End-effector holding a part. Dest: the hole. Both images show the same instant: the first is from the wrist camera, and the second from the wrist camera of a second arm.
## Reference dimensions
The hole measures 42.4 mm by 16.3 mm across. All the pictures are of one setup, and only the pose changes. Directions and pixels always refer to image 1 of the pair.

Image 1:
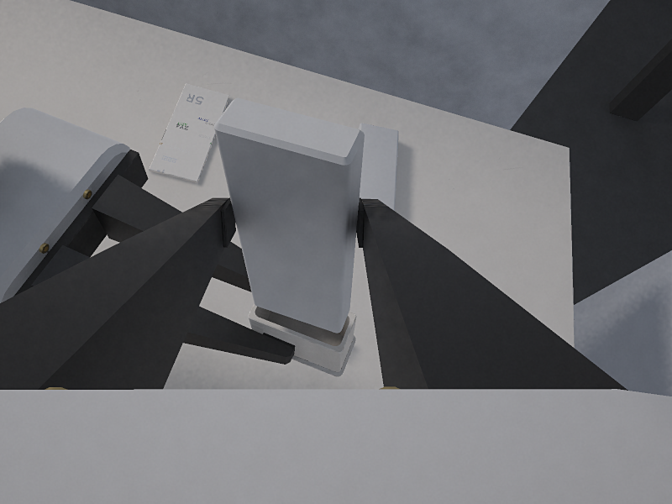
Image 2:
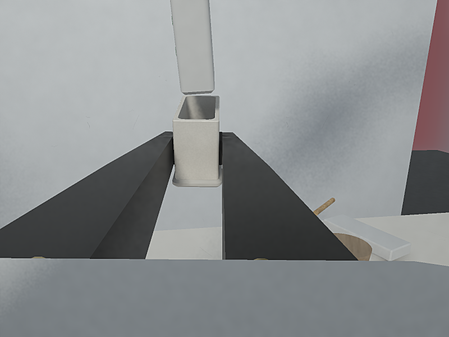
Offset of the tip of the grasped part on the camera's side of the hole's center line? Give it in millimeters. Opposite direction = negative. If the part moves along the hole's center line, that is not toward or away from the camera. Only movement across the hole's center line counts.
0.6
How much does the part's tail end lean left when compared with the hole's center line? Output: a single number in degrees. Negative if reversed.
0.1

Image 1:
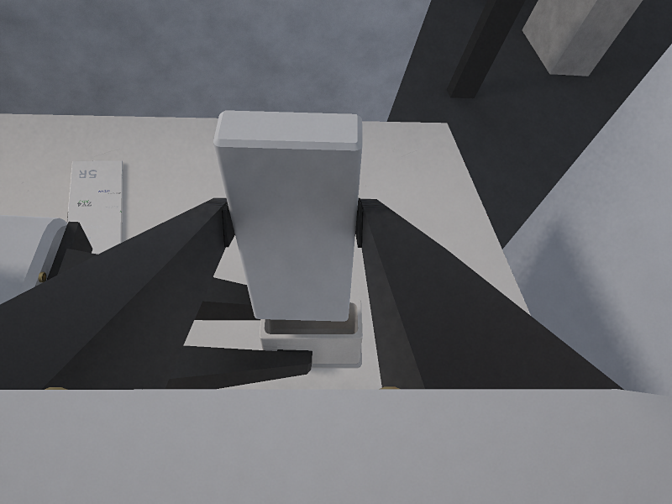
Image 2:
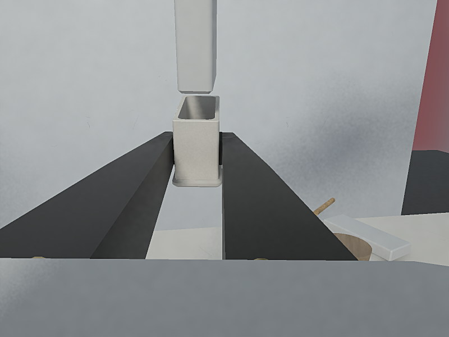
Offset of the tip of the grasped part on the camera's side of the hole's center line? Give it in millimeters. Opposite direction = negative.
0.3
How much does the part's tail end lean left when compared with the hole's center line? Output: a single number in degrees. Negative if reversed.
0.0
